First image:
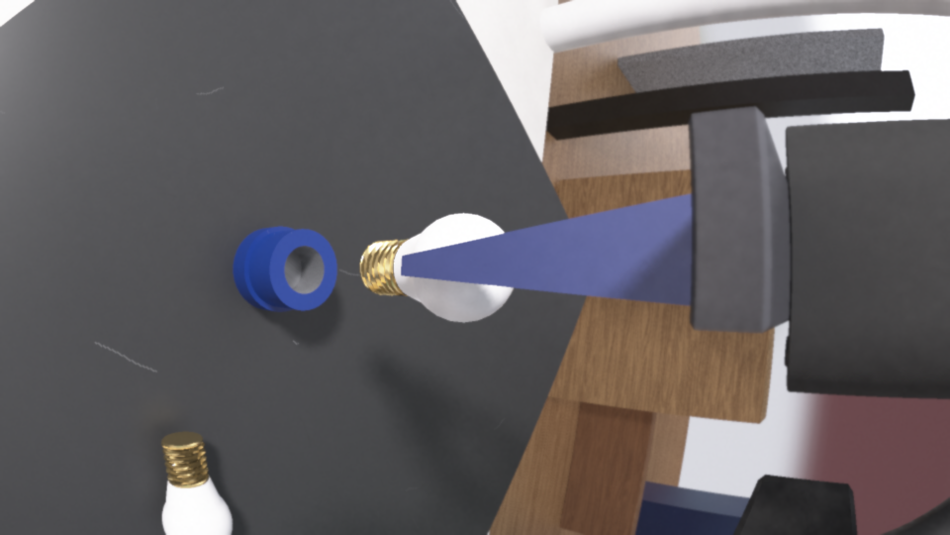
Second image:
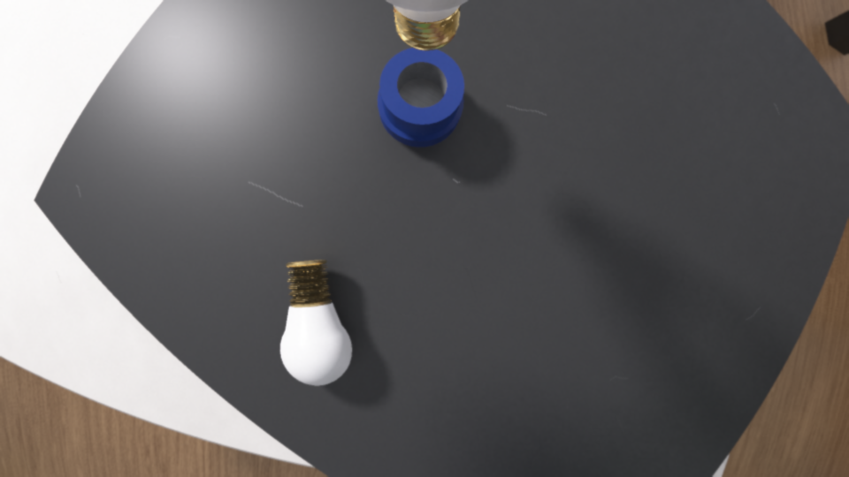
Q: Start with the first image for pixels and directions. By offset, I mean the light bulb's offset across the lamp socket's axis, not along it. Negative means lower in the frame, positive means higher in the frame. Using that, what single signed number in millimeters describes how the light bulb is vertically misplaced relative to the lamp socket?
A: +1.1 mm
